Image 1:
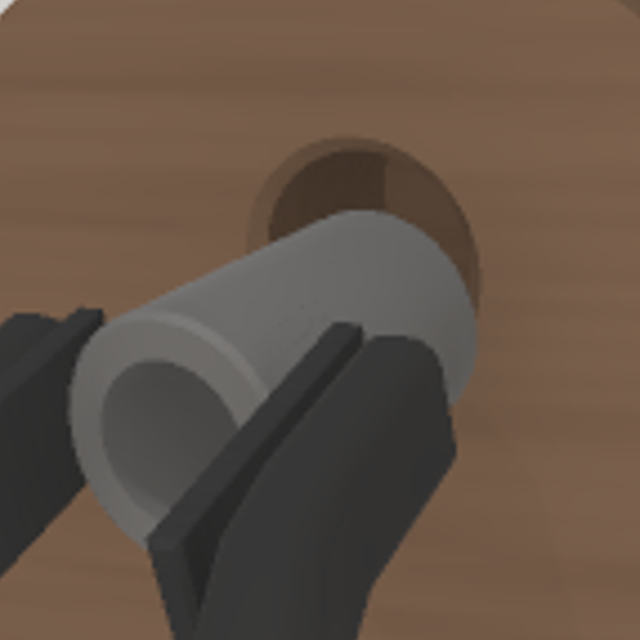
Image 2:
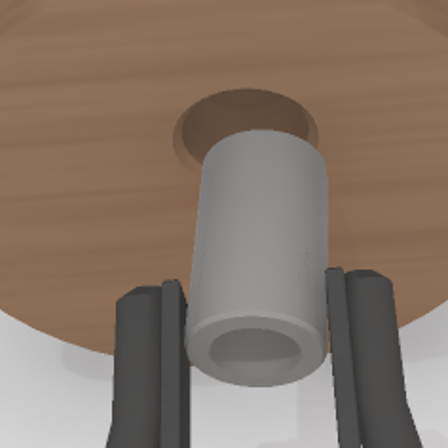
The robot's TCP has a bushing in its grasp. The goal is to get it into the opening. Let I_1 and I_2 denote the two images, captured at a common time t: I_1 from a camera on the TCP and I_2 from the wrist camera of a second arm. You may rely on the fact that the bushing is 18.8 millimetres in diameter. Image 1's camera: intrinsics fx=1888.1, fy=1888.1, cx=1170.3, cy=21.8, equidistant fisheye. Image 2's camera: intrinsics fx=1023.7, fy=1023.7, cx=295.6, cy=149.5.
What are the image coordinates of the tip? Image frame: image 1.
(375, 321)
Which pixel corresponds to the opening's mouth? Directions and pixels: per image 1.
(360, 266)
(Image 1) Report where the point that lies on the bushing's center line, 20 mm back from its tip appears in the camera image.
(253, 395)
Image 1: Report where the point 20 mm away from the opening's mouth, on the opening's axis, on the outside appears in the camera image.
(255, 333)
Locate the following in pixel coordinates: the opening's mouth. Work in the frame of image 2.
(245, 141)
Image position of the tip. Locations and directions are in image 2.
(264, 172)
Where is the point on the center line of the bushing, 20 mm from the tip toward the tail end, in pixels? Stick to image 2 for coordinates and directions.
(259, 281)
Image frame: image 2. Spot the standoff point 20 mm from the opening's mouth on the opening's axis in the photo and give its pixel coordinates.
(248, 247)
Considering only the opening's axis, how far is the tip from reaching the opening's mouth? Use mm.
3.2 mm
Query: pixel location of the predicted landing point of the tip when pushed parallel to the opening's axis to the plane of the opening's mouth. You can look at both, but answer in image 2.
(264, 156)
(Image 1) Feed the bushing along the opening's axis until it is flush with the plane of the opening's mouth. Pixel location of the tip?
(390, 310)
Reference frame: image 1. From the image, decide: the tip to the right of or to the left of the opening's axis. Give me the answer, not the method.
Right
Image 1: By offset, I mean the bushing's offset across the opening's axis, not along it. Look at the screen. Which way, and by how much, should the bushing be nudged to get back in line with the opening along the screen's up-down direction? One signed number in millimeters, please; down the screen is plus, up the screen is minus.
-3.8 mm
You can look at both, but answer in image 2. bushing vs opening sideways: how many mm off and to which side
2.7 mm, right
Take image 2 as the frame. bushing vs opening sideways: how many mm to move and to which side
2.7 mm, left
